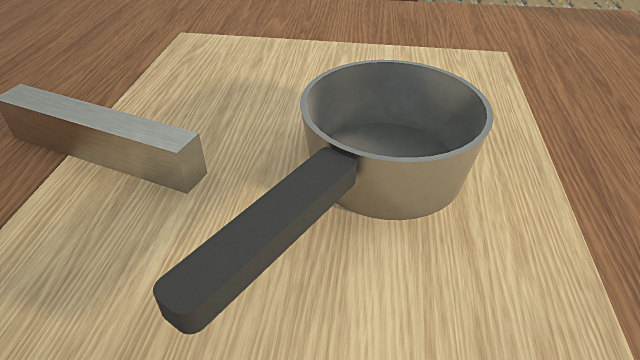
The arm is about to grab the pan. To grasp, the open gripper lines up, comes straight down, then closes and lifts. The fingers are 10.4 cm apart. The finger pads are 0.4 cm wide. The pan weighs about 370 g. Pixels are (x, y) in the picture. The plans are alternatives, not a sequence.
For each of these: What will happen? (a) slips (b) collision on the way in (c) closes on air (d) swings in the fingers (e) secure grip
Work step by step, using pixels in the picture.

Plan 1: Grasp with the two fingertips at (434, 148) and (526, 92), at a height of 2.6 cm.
Way in: clear.
The fingers overlap it by 2.3 cm from their tips.
Width at the pads: 0.9 cm
Once gripped, the pads press on it about 25° from head-on.
Weight: about 370 g
Center of mass: (381, 150), 6.0 cm horizontally from the middle of where it's gripped
That's more twist than the pads can resist.
Answer: d

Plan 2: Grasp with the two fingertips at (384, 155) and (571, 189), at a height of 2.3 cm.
Way in: clear.
The fingers overlap it by 2.6 cm from their tips.
Width at the pads: 0.8 cm
Once gripped, the pads press on it about 20° from head-on.
Weight: about 370 g
Center of mass: (381, 150), 5.3 cm horizontally from the middle of where it's gripped
That's more twist than the pads can resist.
Answer: d
